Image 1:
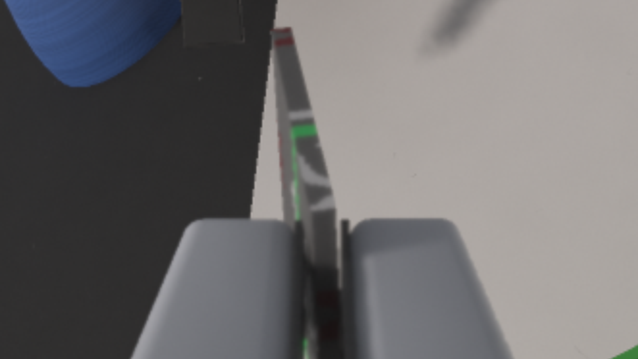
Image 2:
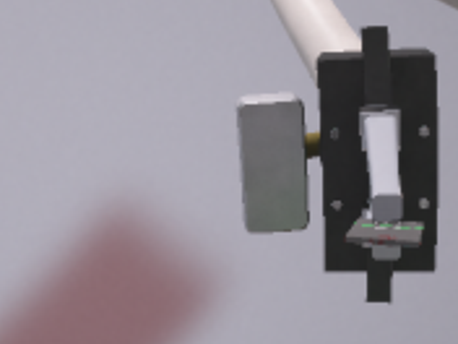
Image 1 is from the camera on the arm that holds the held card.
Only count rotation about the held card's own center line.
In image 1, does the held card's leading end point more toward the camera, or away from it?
Away
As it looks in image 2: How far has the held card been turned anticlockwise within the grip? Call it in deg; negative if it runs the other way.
-2
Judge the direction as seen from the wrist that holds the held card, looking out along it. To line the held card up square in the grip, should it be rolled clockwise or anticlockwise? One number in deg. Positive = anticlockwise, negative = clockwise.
-2
